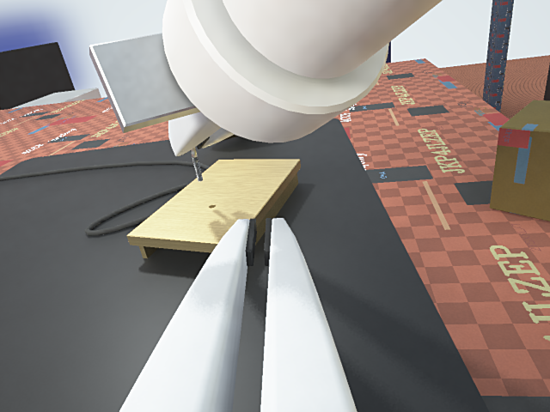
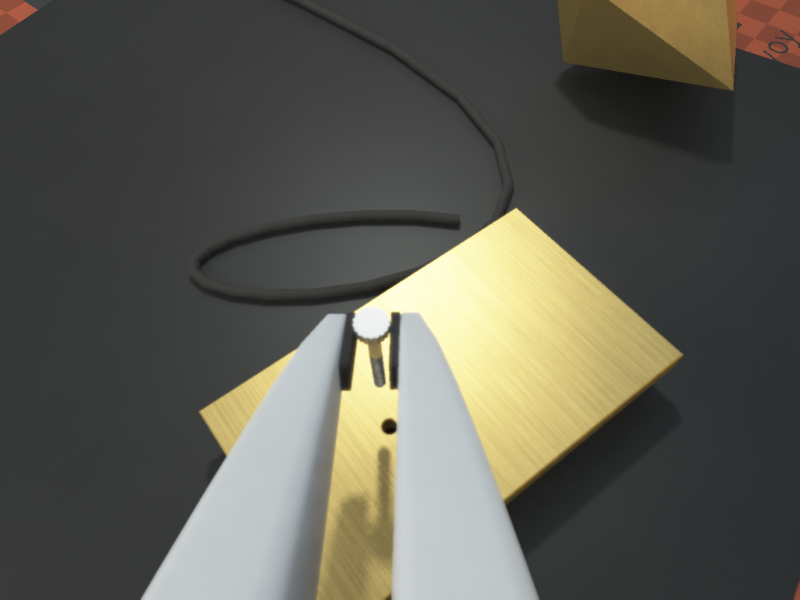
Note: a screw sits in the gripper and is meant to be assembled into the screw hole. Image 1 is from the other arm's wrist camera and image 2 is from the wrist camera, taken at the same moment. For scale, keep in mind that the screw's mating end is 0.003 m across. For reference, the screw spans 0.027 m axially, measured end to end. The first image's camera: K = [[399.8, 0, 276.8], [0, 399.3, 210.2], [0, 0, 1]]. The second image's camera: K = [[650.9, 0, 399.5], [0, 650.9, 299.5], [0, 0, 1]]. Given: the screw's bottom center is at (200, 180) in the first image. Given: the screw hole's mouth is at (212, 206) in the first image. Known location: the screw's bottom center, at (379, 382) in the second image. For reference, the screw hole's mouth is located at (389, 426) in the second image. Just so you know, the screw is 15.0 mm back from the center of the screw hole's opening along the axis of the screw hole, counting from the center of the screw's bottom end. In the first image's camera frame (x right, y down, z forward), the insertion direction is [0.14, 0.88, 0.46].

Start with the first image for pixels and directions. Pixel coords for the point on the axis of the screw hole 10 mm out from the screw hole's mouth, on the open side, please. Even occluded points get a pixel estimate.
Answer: (208, 190)

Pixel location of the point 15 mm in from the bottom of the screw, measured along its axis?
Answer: (194, 155)

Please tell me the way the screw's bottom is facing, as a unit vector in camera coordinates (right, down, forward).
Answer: [0.14, 0.88, 0.46]

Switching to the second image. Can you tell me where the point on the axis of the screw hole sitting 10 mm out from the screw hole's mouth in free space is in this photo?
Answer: (387, 409)

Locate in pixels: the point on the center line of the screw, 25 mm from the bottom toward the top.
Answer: (371, 326)

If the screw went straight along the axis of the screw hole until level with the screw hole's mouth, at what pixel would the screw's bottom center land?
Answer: (383, 408)

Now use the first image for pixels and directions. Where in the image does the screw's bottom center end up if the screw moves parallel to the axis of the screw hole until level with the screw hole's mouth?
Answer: (206, 204)

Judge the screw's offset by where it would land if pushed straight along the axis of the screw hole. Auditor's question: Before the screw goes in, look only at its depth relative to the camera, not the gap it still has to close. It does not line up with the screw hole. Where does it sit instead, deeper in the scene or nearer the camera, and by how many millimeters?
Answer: Deeper in the scene, 3.8 mm

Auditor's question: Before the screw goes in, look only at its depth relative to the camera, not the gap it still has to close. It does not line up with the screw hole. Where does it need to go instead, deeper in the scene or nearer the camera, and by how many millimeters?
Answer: Nearer the camera, 3.8 mm
